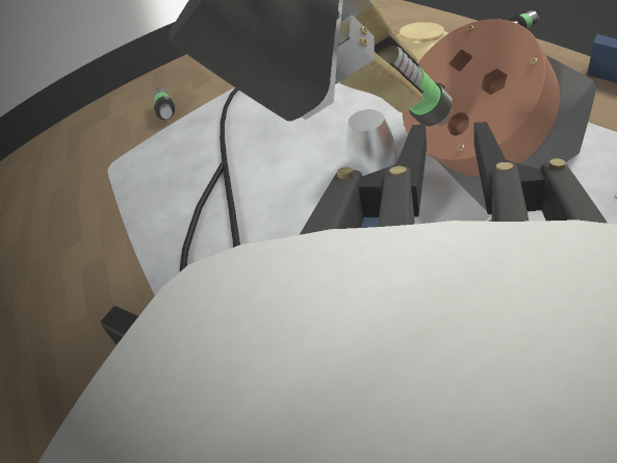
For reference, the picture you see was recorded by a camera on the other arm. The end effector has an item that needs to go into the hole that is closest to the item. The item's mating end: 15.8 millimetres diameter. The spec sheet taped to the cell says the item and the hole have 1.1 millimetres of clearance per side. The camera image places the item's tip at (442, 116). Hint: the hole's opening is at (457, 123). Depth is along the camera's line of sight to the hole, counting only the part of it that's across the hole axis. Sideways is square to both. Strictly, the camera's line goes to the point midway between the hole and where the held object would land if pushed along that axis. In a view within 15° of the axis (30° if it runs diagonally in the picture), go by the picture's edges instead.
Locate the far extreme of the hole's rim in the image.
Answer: (450, 117)
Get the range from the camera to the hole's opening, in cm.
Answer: 25.6 cm
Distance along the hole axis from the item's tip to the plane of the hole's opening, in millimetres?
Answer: 17.9 mm
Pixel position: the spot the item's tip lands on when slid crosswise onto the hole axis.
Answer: (444, 112)
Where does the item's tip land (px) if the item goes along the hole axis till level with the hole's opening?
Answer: (455, 127)
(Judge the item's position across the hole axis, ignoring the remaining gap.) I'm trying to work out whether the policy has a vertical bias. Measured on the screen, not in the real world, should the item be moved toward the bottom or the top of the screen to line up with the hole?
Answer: Top
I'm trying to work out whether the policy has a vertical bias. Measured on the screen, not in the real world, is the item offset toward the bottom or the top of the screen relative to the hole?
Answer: Bottom
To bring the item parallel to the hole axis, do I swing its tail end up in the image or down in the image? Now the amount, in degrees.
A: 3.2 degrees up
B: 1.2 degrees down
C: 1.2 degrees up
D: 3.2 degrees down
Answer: D
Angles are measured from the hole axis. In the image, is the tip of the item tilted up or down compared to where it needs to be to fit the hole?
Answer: down
